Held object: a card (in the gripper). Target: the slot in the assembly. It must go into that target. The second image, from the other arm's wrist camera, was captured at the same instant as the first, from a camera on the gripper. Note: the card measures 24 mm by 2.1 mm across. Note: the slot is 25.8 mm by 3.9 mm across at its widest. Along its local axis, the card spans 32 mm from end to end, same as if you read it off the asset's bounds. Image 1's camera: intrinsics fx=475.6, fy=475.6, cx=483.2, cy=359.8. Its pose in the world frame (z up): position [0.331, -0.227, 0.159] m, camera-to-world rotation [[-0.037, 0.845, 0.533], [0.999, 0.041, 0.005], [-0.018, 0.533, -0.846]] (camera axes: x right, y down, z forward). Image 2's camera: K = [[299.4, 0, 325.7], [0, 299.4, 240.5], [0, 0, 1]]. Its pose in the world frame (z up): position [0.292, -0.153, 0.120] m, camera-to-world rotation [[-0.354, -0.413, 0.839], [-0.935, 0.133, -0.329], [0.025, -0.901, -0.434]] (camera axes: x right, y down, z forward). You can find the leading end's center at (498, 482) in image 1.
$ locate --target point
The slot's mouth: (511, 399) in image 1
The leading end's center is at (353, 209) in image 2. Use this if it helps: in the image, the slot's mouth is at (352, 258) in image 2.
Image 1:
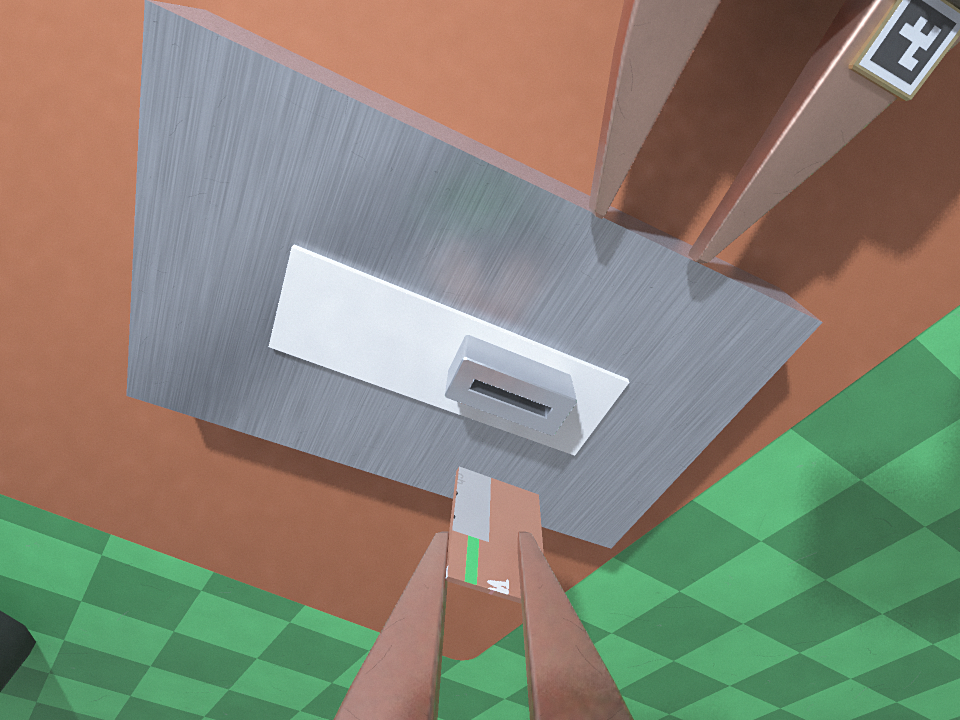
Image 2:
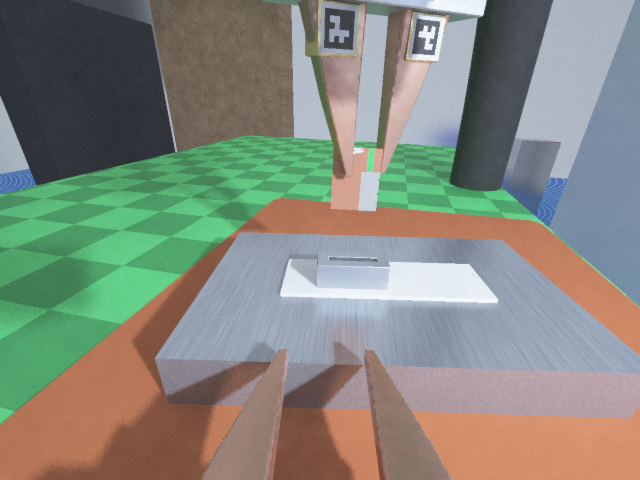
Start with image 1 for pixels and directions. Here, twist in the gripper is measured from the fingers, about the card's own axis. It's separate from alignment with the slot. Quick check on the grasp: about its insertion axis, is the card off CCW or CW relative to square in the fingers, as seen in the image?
CW

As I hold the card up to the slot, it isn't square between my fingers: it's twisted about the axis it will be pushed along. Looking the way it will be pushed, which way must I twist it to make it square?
Counterclockwise
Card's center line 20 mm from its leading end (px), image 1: (497, 545)
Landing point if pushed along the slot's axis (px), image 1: (497, 426)
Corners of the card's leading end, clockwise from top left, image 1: (459, 465), (538, 494), (535, 498), (456, 470)
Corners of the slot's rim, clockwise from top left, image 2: (328, 256), (376, 257), (377, 261), (328, 260)
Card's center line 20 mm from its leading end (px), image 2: (356, 172)
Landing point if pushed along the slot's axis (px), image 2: (350, 249)
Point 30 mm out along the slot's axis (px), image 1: (514, 471)

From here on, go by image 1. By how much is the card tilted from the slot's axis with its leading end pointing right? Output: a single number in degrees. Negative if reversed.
1
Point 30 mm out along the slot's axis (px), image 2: (356, 205)
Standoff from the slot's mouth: 23.8 mm
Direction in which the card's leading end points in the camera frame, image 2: [-0.04, 0.90, 0.43]
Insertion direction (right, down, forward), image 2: [-0.02, 0.90, 0.43]

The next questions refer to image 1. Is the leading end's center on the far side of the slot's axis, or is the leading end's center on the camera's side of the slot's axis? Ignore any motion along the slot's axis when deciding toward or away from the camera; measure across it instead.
Far side

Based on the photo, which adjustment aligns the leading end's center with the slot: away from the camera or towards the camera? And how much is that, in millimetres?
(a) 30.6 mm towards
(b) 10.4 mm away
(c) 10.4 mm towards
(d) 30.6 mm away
c

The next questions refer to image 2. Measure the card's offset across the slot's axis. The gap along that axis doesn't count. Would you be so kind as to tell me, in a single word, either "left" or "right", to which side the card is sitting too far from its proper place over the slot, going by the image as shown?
left

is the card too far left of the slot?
yes

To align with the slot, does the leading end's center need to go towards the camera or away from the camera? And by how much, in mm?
11.2 mm towards

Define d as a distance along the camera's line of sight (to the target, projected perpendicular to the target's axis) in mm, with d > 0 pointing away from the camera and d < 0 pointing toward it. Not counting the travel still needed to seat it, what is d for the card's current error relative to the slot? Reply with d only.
11.2
